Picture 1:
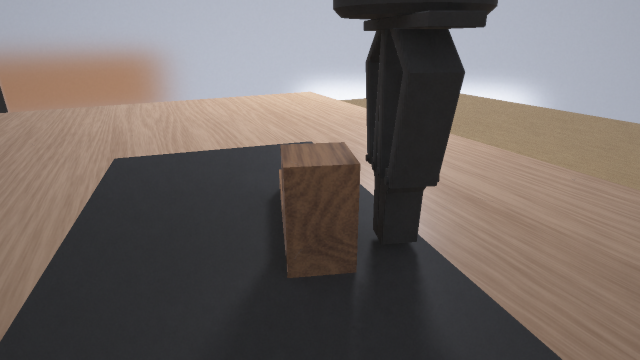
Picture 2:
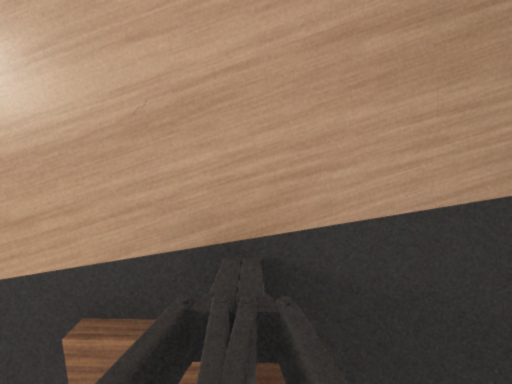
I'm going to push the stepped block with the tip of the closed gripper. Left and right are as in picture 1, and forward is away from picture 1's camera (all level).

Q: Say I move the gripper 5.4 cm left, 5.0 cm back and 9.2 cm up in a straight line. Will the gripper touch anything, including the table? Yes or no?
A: Yes
